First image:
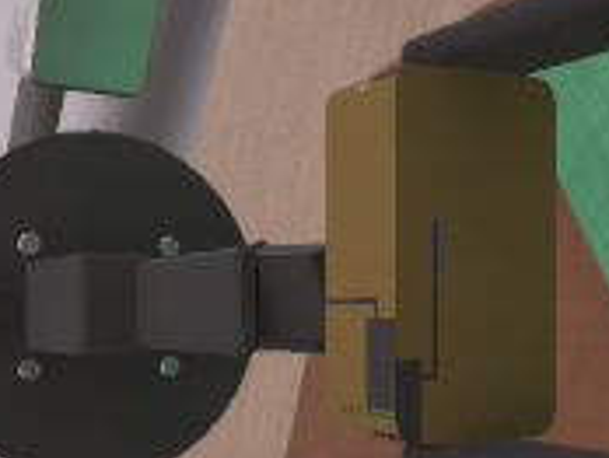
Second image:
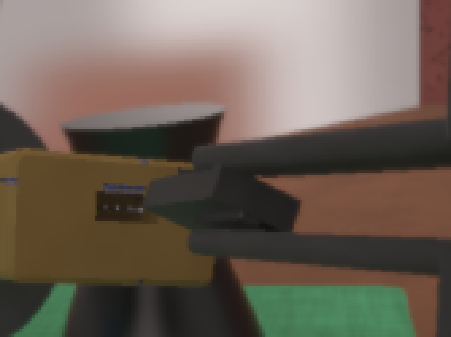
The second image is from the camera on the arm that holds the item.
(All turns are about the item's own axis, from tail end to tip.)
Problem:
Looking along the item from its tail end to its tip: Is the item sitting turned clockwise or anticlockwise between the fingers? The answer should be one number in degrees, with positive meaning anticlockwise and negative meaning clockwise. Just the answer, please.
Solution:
-20
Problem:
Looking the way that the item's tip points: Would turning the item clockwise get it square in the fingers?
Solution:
no
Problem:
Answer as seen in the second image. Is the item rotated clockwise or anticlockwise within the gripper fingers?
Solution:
clockwise
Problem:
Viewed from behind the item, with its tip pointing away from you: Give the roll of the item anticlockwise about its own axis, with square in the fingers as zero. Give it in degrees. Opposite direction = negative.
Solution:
-20
